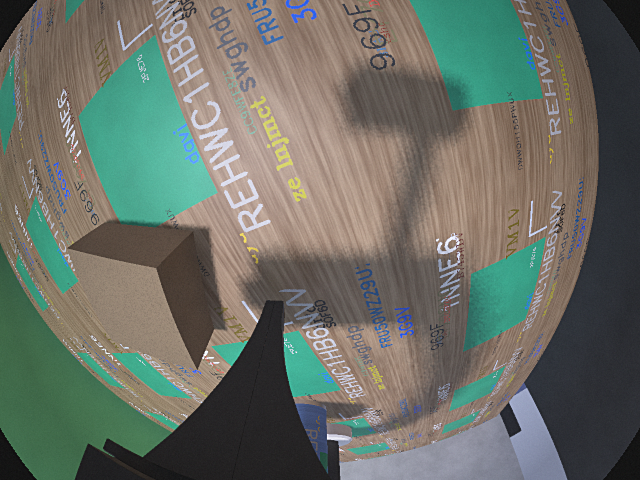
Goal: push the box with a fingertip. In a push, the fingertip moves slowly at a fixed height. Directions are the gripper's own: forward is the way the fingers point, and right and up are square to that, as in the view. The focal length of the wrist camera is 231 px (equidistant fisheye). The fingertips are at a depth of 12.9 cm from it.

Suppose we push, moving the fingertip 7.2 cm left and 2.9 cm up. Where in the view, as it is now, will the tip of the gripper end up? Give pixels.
(158, 258)

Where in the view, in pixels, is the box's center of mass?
(141, 295)

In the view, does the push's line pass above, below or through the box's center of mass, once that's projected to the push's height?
Above it

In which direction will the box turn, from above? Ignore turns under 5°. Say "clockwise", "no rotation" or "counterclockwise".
counterclockwise

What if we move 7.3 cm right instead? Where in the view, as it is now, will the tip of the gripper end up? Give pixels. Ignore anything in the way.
(398, 305)

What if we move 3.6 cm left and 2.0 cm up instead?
(212, 275)

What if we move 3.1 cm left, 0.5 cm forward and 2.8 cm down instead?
(238, 327)

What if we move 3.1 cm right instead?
(329, 307)
